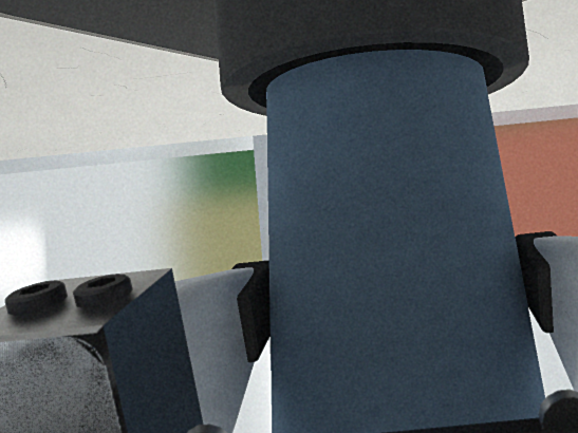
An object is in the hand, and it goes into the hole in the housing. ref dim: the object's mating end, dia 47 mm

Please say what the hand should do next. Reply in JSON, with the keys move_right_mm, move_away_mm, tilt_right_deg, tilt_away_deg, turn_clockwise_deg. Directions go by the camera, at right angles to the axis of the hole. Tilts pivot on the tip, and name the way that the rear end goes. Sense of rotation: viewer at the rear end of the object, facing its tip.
{"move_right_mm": 0.2, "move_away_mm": 3.2, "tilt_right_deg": 0, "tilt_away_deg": 0, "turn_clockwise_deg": 0}

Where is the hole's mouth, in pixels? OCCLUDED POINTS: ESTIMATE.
(377, 88)

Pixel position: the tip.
(376, 87)

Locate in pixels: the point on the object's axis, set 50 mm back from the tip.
(399, 318)

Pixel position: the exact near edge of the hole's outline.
(373, 44)

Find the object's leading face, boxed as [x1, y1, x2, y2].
[266, 49, 482, 113]

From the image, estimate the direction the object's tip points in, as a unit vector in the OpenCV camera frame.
[-0.10, -0.99, 0.09]

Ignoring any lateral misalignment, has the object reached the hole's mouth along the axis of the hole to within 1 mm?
yes

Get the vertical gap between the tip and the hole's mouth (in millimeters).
0.7 mm

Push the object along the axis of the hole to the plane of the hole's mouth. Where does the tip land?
(375, 84)

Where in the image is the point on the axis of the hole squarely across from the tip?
(377, 91)
